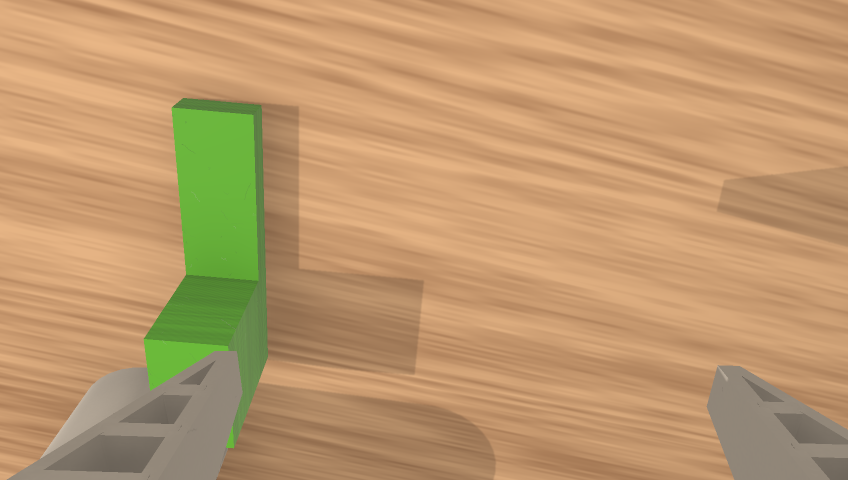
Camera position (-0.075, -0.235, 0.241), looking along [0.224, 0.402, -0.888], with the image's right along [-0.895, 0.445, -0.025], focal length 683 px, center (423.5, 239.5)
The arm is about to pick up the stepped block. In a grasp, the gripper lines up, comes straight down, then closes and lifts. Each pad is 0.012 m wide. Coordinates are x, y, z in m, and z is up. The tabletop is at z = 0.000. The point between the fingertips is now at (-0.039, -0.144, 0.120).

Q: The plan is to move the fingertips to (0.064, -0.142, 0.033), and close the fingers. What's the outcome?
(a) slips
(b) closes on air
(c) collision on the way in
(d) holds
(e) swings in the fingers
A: d

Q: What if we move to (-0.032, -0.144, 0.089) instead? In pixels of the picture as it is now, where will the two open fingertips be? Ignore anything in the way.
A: (246, 307) and (641, 318)

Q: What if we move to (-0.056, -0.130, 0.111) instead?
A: (341, 365) and (784, 378)

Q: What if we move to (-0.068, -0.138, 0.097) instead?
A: (376, 290) and (802, 302)

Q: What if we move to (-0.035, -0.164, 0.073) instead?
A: (230, 219) and (614, 229)

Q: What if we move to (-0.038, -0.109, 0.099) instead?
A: (327, 419) and (714, 431)
